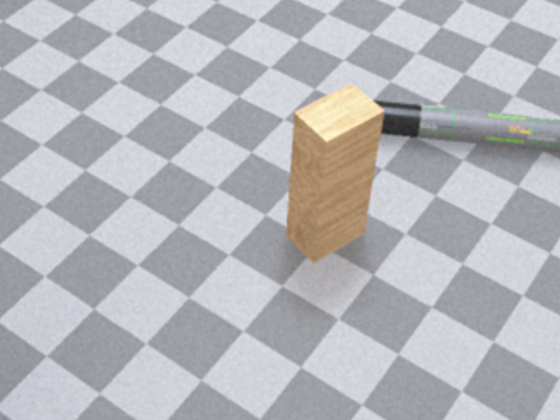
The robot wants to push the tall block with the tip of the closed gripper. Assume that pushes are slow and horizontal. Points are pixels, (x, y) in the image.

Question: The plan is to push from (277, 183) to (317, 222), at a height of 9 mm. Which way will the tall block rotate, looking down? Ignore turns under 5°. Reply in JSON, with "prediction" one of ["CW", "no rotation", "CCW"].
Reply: {"prediction": "CCW"}
